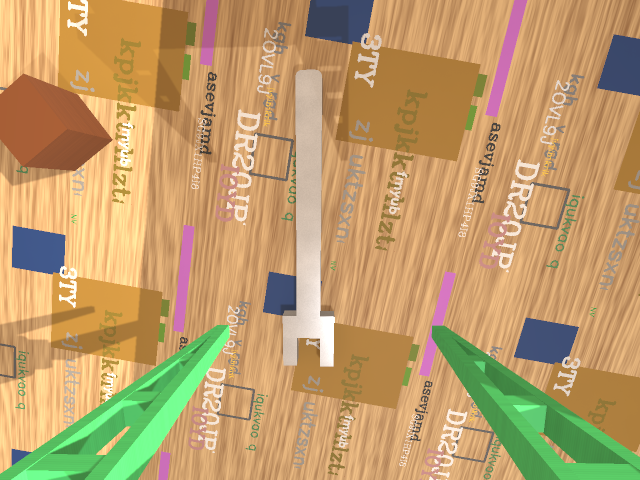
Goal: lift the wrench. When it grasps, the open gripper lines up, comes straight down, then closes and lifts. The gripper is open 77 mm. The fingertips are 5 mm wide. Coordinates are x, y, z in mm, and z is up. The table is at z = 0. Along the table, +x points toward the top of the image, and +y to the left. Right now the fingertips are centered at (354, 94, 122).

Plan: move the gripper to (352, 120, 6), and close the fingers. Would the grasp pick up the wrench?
Yes

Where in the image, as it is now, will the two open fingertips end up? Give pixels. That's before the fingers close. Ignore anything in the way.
(245, 262) and (345, 262)

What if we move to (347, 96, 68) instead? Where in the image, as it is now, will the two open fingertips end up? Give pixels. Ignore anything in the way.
(257, 298) and (393, 298)

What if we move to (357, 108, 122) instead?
(193, 320) and (395, 321)

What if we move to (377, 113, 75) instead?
(221, 247) and (367, 246)
